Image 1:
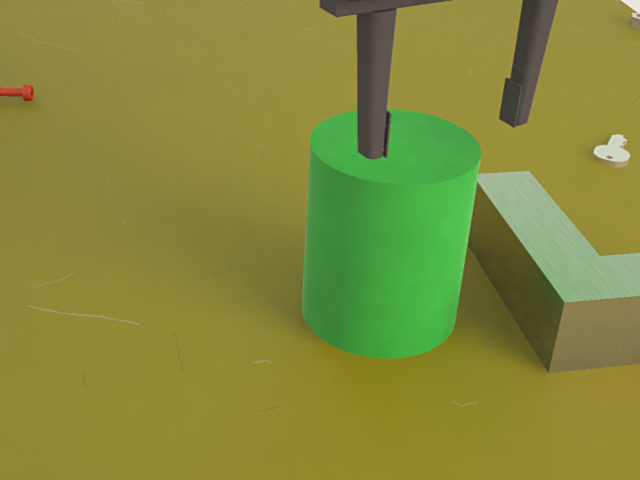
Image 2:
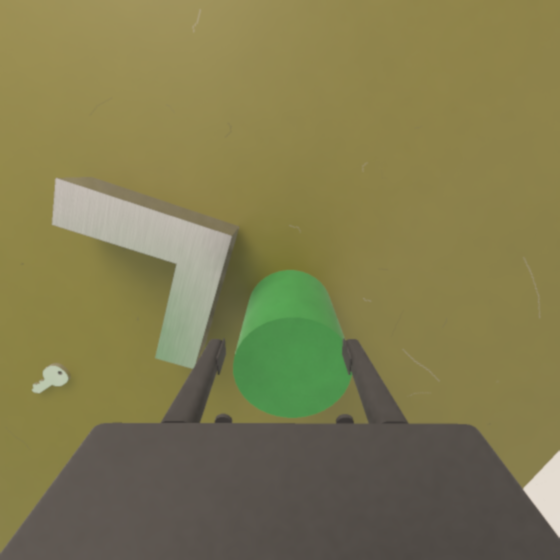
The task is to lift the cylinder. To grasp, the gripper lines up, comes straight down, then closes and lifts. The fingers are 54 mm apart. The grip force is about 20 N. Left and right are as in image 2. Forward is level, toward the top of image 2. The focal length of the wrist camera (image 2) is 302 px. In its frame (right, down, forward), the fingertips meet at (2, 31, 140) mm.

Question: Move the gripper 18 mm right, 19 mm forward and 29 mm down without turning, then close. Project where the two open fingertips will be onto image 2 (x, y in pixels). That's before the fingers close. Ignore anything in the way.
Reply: (267, 284) and (369, 284)

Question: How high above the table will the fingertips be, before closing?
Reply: 57 mm

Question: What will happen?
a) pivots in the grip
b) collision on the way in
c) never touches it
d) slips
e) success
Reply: c

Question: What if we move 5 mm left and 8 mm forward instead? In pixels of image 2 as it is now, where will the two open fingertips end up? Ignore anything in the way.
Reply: (213, 330) and (332, 330)

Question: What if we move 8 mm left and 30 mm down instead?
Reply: (220, 316) and (317, 316)
